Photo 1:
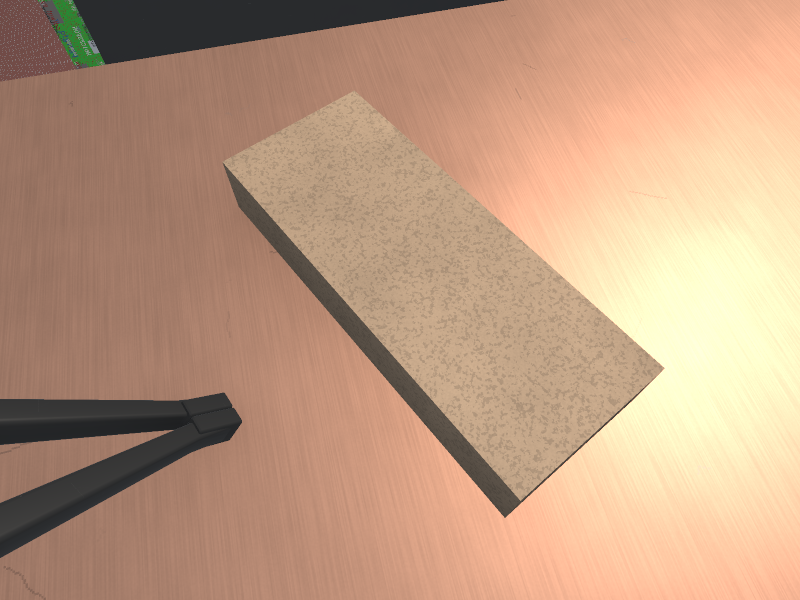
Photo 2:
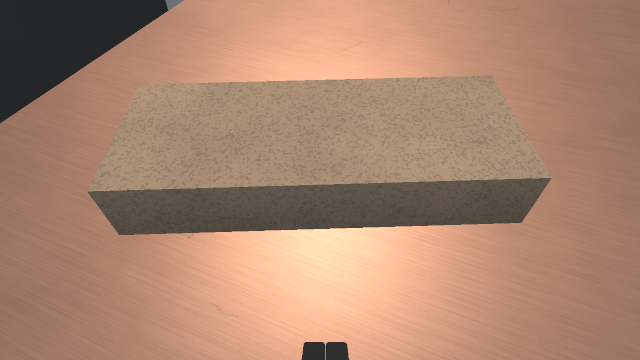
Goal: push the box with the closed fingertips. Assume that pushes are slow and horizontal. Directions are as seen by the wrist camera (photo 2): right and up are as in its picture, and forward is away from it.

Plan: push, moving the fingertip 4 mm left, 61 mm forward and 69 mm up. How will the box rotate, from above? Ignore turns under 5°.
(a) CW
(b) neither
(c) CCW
b

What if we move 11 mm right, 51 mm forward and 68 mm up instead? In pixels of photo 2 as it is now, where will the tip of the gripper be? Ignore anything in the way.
(347, 163)

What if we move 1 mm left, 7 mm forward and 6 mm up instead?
(322, 332)
